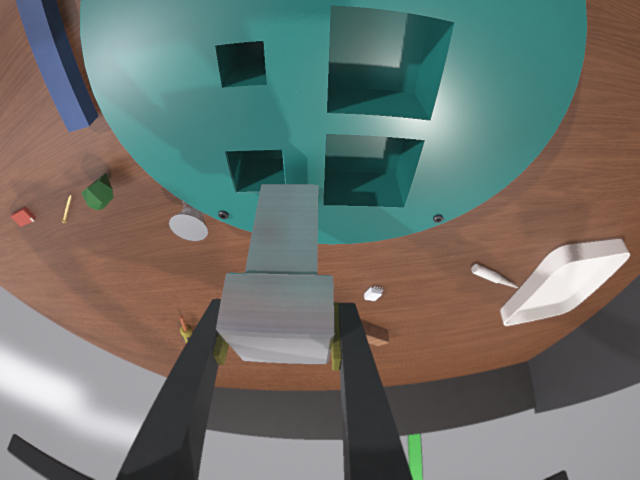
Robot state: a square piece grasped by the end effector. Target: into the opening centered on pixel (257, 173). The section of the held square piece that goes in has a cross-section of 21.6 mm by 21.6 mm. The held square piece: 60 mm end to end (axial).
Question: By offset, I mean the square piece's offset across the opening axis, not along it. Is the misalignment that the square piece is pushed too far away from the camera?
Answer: Yes
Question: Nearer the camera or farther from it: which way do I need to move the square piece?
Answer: Nearer the camera.
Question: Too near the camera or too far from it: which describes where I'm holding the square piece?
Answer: Too far from it.
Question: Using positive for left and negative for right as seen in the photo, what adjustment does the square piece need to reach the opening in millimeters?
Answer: +16 mm
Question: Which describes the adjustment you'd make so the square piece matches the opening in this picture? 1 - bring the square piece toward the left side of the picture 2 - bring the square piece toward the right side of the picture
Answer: 1
